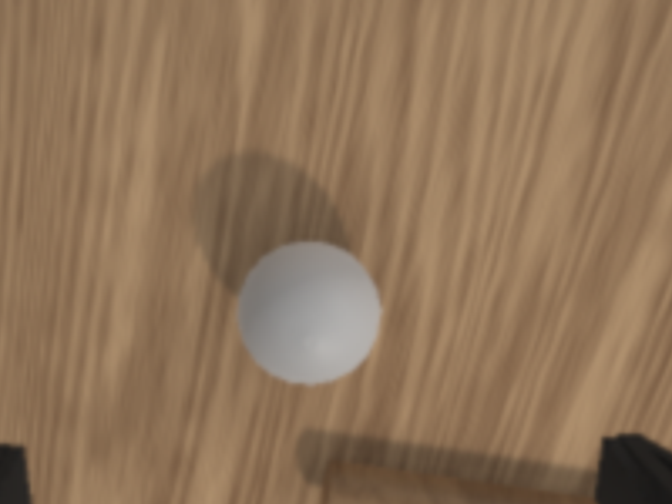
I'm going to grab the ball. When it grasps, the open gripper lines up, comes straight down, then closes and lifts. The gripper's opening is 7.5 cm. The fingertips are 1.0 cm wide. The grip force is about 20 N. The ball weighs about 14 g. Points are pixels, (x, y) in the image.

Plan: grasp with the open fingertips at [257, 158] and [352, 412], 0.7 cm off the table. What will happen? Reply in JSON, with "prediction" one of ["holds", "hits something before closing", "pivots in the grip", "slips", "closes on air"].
{"prediction": "holds"}
